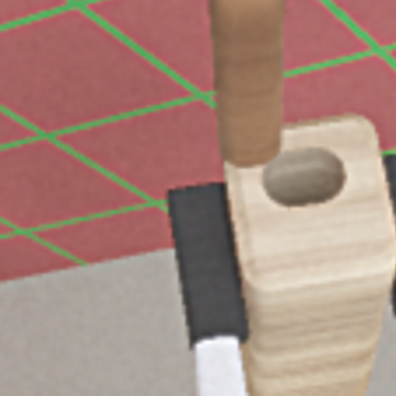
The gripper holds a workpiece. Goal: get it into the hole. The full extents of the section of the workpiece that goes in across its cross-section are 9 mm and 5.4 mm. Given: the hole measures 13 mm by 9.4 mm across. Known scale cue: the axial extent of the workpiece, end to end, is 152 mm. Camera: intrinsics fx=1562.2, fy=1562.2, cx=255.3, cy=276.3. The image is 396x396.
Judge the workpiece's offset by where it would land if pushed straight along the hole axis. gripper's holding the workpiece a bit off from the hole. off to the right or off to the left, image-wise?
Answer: to the left
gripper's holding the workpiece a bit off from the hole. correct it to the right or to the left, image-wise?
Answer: to the right
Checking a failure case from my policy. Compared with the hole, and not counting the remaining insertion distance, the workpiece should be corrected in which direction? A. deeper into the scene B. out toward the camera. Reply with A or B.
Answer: A
